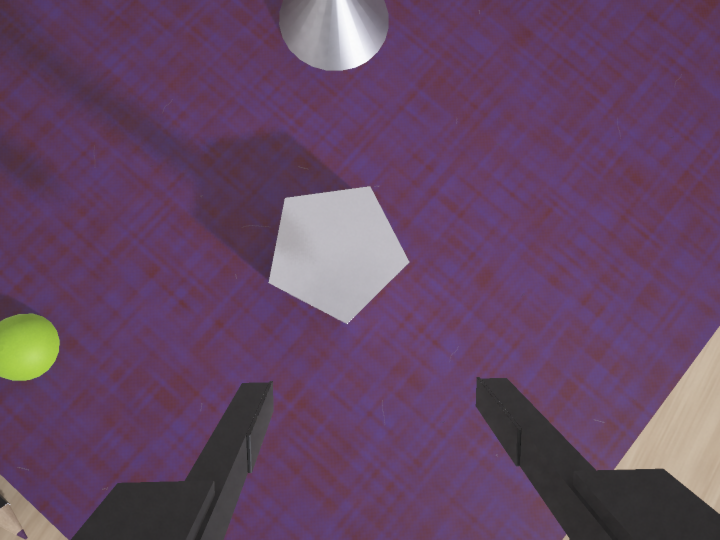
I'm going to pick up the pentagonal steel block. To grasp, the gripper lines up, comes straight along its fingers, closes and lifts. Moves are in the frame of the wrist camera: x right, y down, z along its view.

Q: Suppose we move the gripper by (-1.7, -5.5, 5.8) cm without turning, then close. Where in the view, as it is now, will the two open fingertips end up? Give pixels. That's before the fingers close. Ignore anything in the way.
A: (261, 240) and (407, 239)

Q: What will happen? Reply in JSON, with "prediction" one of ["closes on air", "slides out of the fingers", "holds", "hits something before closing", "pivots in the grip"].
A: {"prediction": "holds"}

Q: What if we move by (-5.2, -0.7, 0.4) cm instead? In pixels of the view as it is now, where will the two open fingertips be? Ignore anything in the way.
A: (122, 371) and (322, 367)

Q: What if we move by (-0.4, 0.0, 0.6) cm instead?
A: (264, 390) and (458, 386)

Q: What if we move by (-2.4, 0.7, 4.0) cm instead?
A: (233, 386) and (394, 383)
